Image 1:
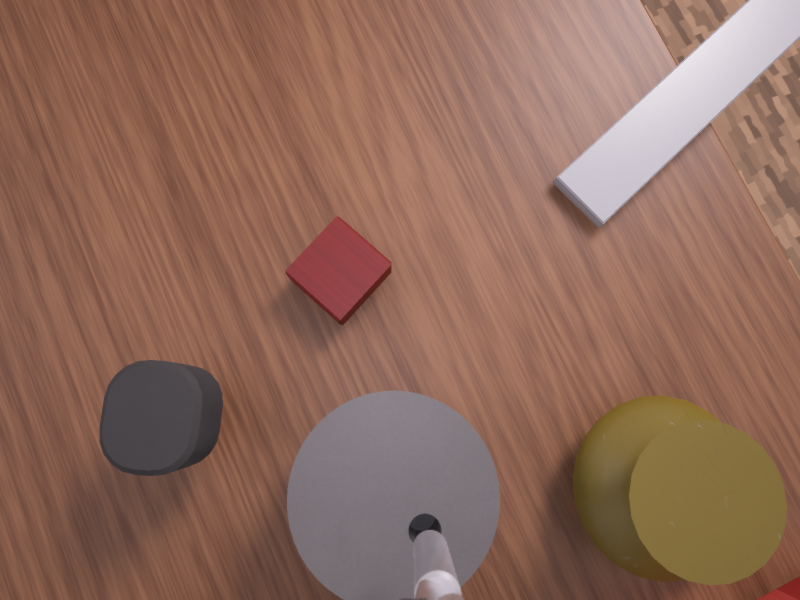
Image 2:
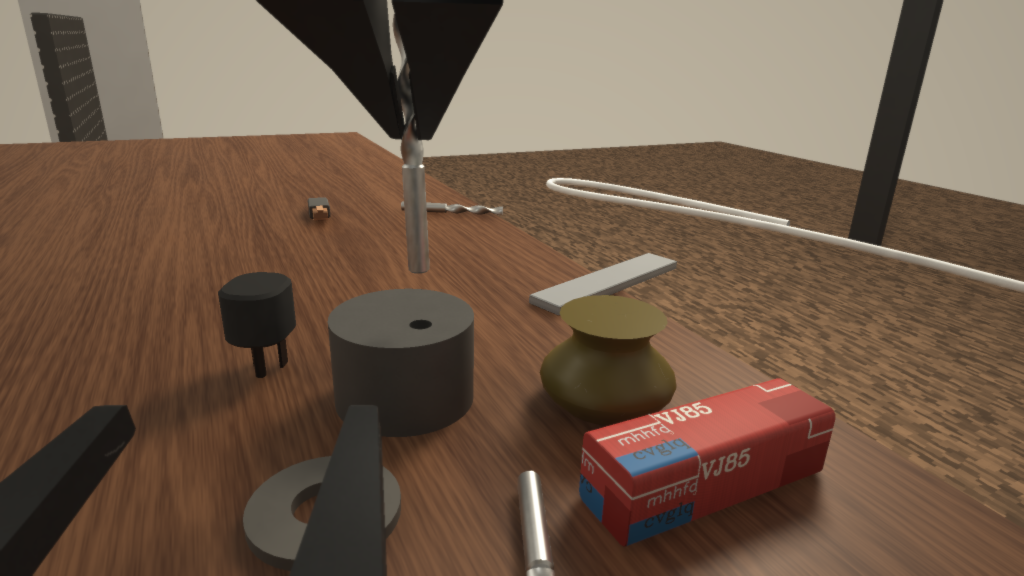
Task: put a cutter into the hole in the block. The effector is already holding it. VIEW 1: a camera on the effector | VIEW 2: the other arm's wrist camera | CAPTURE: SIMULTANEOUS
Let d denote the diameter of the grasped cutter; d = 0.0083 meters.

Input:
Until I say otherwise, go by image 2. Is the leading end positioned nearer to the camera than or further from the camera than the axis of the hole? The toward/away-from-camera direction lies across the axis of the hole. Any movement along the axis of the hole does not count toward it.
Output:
further
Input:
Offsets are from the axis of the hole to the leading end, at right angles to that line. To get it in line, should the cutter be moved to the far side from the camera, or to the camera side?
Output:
To the camera side, 0.8 mm.
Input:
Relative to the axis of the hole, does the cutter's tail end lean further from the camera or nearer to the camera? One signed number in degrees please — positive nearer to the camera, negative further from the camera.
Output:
-2
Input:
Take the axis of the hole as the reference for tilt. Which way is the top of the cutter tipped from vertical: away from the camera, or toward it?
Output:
away
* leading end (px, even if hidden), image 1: [430, 547]
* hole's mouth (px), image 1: [424, 530]
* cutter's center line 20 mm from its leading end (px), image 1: [433, 567]
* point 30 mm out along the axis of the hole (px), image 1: [432, 558]
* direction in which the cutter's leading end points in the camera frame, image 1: [0.01, 0.19, 0.98]
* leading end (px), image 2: [419, 270]
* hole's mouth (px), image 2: [420, 324]
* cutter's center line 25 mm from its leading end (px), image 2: [415, 208]
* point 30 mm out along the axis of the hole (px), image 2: [418, 253]
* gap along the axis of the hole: 22.7 mm
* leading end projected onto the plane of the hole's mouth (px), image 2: [420, 323]
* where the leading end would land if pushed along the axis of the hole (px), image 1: [424, 527]
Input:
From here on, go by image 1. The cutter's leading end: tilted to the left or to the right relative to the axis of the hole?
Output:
right
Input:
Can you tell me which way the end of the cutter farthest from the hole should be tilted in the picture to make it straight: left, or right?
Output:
Right
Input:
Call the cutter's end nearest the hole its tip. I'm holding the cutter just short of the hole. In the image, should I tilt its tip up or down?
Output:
Up
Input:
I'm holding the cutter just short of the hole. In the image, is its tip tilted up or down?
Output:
Down
